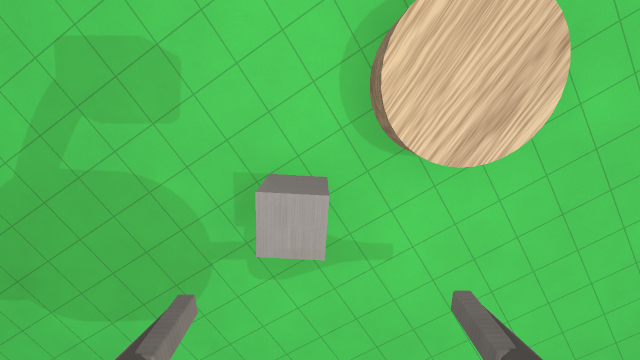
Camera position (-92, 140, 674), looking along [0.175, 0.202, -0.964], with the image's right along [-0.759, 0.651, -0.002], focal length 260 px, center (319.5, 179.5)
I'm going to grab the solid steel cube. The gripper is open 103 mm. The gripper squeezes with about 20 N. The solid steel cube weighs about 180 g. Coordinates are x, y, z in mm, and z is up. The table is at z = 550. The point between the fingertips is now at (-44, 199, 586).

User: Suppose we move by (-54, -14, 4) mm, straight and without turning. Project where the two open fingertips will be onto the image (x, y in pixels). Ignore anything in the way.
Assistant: (269, 200) and (568, 195)

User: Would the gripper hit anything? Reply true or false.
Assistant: false
